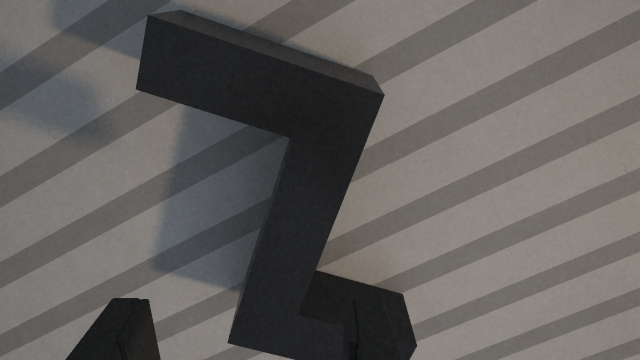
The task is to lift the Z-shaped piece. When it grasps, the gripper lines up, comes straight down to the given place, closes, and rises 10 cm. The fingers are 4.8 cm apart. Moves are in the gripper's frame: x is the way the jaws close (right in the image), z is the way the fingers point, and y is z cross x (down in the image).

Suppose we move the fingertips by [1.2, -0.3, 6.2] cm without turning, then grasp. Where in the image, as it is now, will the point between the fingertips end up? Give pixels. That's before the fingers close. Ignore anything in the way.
[304, 209]

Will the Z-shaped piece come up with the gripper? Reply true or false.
true
